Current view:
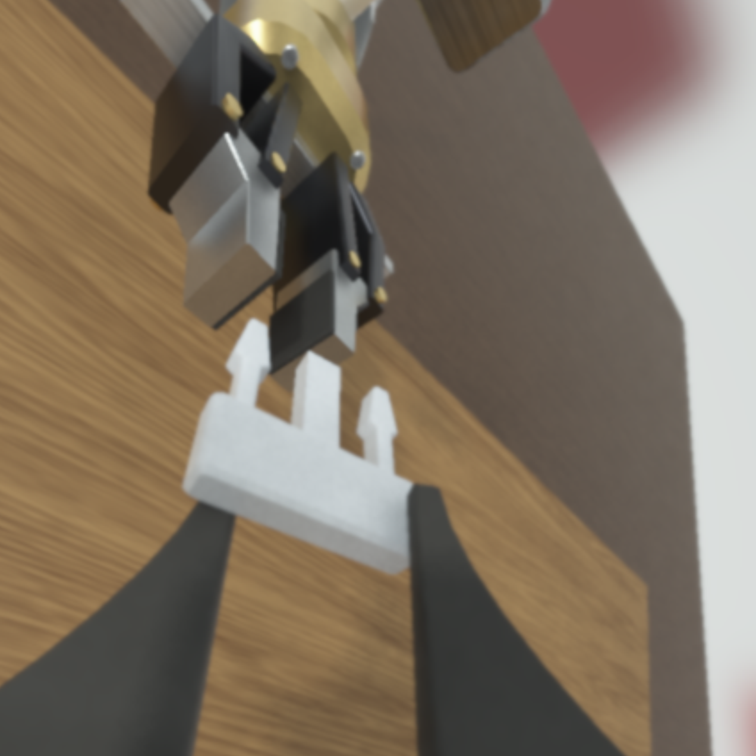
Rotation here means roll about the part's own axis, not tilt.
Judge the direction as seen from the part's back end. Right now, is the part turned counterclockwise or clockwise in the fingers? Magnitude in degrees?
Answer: clockwise, 25°

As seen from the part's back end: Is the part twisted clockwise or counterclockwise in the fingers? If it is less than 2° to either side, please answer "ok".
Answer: clockwise
